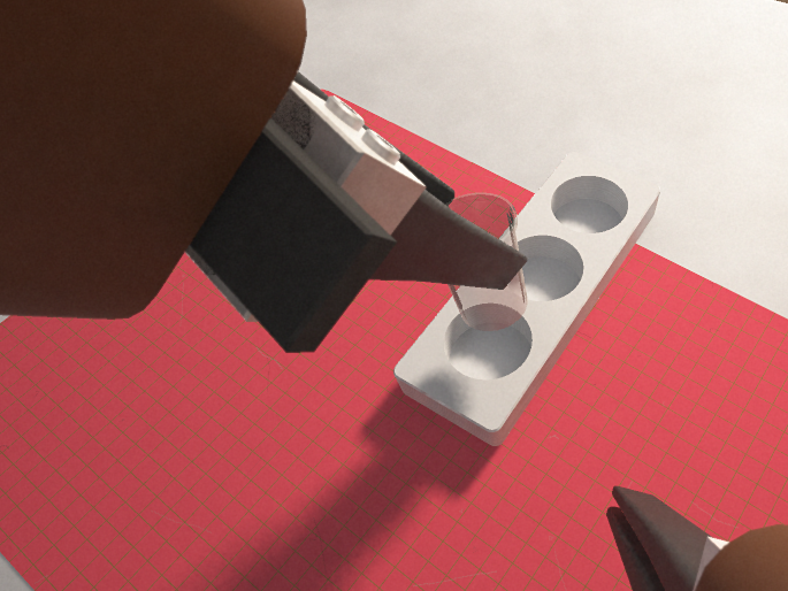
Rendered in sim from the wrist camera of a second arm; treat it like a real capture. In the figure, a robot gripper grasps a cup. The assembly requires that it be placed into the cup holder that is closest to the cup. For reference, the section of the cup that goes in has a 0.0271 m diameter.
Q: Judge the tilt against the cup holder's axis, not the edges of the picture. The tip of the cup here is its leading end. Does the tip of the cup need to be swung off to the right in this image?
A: No.

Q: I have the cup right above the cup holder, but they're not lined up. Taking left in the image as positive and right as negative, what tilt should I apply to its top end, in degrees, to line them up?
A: -6.4°
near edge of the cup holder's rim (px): (493, 379)
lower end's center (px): (493, 304)
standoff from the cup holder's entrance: 25 mm
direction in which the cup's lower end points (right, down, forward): [0.17, 0.59, 0.79]
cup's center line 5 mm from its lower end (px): (491, 296)
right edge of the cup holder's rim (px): (531, 333)
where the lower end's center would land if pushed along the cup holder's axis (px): (498, 337)
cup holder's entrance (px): (488, 340)
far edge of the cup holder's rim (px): (482, 303)

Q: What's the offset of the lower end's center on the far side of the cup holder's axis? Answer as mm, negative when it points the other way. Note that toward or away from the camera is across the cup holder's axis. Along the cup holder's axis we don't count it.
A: +1

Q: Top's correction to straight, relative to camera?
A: 9.8° toward the camera.
